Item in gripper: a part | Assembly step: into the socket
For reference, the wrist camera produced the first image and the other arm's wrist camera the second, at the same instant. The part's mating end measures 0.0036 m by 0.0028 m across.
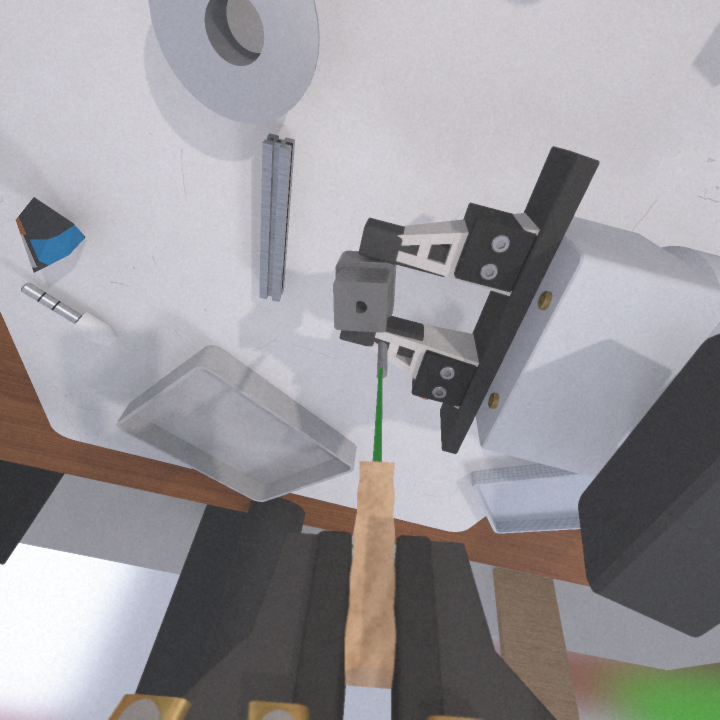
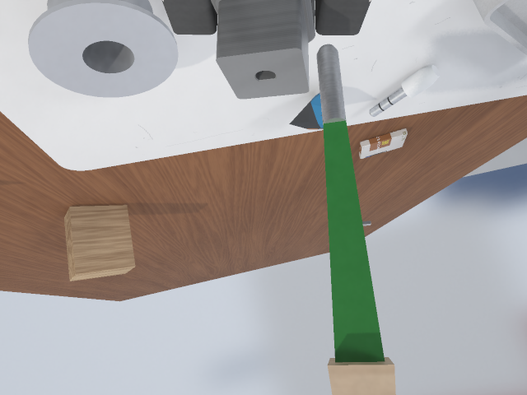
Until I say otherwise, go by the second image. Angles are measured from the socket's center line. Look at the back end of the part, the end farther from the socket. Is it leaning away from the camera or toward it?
Toward it

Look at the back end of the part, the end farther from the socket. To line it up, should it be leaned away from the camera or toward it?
Away

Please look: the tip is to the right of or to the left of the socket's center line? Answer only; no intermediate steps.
Right

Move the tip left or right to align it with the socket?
Left

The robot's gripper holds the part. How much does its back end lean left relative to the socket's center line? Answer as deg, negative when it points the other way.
-3

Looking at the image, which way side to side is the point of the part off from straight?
Left

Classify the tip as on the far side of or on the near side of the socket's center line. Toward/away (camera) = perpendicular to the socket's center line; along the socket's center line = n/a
Near side

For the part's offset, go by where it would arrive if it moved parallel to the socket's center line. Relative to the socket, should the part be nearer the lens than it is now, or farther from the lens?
Farther

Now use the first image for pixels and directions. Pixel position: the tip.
(381, 345)

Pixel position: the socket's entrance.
(360, 307)

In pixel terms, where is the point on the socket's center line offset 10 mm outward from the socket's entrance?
(355, 323)

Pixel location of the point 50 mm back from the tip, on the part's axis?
(376, 481)

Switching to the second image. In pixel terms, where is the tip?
(326, 49)

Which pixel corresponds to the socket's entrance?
(265, 76)

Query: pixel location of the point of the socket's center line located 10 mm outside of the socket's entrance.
(265, 125)

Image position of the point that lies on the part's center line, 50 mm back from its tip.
(361, 375)

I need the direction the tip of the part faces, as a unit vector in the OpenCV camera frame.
[-0.04, -0.96, 0.29]

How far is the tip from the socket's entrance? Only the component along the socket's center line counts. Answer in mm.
0 mm

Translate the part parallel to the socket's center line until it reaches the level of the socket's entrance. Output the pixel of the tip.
(326, 48)

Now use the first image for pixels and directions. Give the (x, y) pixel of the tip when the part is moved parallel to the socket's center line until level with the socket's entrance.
(381, 345)

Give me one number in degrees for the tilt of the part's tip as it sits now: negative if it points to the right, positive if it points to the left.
+3°

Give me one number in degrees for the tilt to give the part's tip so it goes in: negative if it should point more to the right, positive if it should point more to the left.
-3°

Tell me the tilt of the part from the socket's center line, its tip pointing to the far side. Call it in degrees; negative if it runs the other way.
-3
